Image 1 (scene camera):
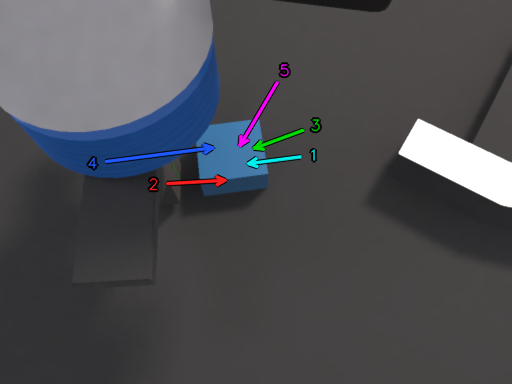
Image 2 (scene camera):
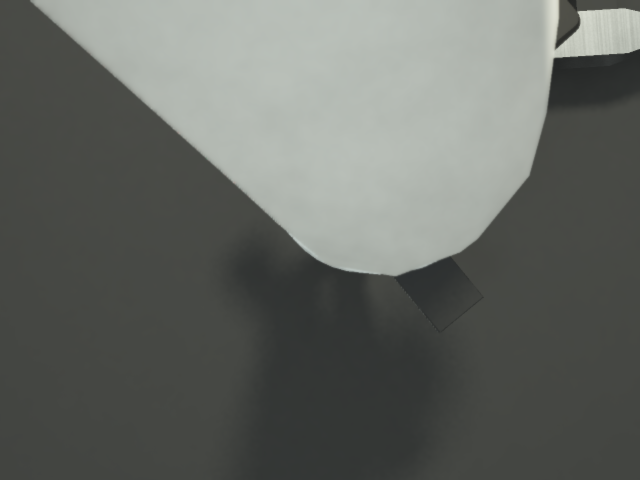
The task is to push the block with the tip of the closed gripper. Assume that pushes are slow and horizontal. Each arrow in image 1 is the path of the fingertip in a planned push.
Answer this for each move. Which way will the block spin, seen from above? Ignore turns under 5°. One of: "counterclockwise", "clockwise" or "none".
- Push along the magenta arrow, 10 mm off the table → clockwise
